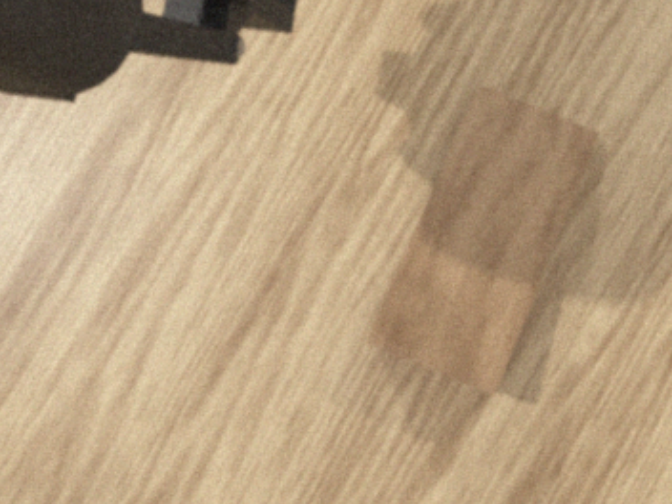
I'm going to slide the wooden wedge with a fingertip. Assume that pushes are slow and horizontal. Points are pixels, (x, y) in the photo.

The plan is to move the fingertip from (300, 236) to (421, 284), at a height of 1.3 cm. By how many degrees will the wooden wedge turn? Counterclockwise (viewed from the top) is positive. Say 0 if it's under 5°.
15
